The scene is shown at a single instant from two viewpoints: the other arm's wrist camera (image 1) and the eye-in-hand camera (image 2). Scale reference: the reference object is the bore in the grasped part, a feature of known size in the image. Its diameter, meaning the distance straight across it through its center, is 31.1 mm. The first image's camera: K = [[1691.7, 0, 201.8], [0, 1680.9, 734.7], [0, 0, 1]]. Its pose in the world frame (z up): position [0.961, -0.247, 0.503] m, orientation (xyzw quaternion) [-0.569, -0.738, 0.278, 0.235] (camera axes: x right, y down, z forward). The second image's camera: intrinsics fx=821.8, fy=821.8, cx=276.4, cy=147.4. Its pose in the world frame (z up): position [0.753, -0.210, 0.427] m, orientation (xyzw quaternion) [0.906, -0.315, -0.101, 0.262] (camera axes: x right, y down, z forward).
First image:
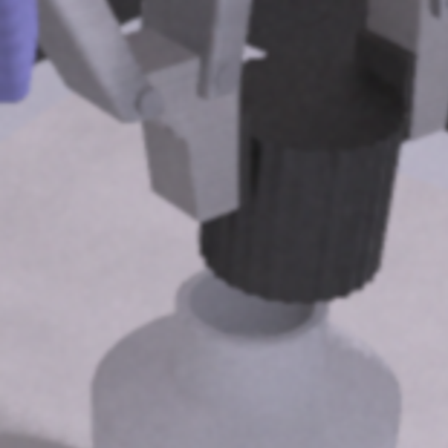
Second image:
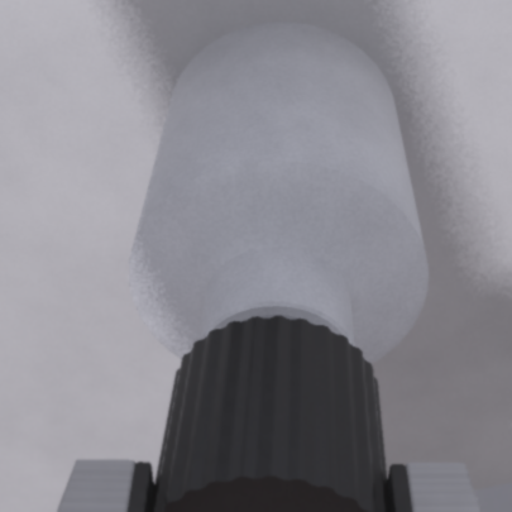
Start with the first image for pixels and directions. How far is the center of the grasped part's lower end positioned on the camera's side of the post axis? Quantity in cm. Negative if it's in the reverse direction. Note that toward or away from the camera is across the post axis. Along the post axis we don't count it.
0.81
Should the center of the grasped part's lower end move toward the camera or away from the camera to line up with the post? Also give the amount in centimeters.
0.81 cm away
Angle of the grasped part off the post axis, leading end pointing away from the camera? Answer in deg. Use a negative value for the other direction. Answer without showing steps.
1.3
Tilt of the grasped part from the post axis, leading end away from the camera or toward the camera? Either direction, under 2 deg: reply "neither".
neither
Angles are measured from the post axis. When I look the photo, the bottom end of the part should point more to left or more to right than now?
right
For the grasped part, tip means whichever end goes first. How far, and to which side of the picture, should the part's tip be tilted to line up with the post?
2.4° to the right
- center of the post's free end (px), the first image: [252, 301]
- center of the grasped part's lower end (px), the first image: [289, 251]
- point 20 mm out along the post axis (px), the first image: [257, 210]
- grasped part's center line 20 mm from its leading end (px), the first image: [301, 153]
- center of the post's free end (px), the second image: [276, 362]
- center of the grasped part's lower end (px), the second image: [276, 393]
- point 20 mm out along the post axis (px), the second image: [273, 449]
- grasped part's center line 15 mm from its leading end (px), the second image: [272, 467]
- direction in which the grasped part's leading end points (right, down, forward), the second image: [0.03, -0.50, 0.86]
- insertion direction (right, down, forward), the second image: [0.02, -0.54, 0.84]
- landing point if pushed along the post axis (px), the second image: [277, 323]
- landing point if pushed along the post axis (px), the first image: [283, 326]
